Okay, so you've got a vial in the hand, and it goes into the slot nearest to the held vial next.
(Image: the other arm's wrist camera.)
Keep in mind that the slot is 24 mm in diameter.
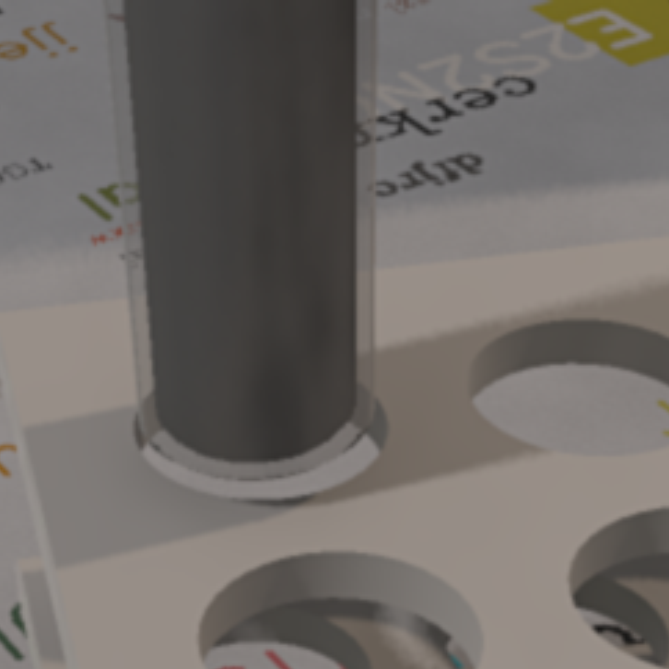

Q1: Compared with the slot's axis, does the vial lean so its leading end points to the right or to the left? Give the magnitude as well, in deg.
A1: right, 2°

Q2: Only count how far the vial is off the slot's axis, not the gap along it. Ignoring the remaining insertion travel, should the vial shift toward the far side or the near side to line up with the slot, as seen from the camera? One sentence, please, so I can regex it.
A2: It should shift toward the far side.

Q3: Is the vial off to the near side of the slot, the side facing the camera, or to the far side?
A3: near

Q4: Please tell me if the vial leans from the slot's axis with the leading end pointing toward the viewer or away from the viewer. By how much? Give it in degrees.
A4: 0°

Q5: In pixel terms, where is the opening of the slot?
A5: (260, 425)

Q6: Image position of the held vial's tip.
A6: (256, 419)

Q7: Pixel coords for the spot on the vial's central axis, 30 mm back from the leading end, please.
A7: (243, 97)

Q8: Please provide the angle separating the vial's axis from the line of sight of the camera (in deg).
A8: 57°

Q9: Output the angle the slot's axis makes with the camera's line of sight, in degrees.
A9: 57°

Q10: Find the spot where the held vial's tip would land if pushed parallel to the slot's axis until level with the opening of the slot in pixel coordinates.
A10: (256, 447)

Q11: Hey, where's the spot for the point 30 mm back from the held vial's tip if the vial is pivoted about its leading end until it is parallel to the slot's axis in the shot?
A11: (258, 97)
